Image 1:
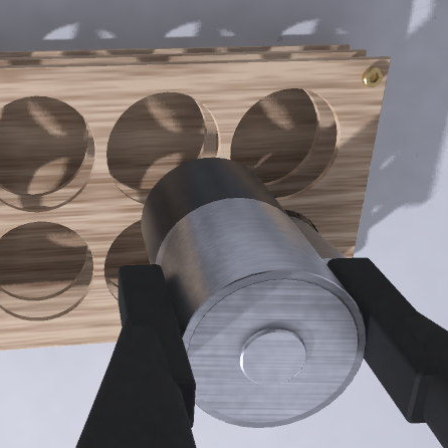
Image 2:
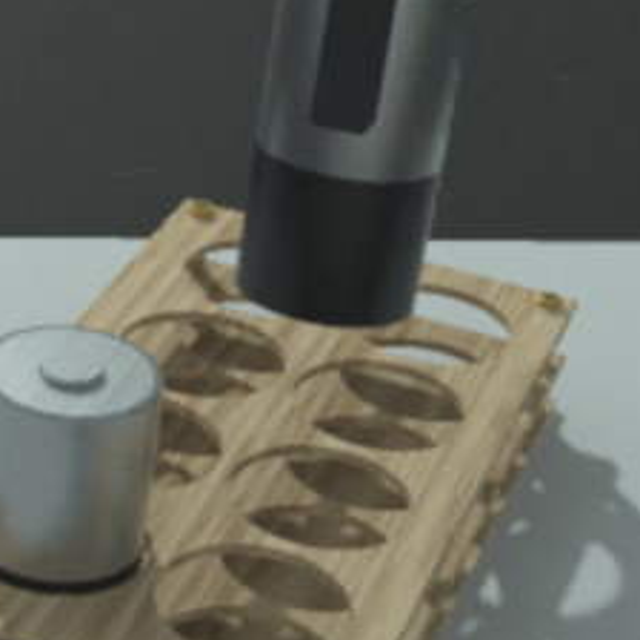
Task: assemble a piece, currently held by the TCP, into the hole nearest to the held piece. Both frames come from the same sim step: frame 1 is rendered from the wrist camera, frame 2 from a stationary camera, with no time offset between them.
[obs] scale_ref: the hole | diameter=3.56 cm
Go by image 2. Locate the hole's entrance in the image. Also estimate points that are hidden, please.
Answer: (320, 495)

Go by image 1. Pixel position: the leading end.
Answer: (206, 219)

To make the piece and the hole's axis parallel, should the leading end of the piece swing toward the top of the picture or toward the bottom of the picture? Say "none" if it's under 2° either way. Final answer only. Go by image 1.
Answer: none

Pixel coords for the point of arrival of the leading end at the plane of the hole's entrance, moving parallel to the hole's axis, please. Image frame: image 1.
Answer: (163, 168)

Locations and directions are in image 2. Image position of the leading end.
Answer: (324, 293)

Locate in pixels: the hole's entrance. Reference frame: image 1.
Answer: (164, 151)

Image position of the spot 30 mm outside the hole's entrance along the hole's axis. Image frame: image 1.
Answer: (192, 183)

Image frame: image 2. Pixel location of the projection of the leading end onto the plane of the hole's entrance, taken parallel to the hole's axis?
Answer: (293, 488)

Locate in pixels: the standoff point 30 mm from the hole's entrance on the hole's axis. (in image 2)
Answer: (343, 359)

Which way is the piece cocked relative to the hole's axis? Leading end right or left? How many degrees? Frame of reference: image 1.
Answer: right, 7°

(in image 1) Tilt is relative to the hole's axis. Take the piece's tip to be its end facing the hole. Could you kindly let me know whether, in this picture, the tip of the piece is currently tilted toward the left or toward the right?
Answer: The tip is tilted toward the right.

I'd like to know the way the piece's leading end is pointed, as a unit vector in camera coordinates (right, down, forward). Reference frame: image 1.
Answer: [-0.02, -0.44, 0.90]

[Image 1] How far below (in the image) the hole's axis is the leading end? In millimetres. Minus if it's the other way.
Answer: +5.5

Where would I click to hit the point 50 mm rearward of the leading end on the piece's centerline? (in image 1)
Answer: (256, 322)
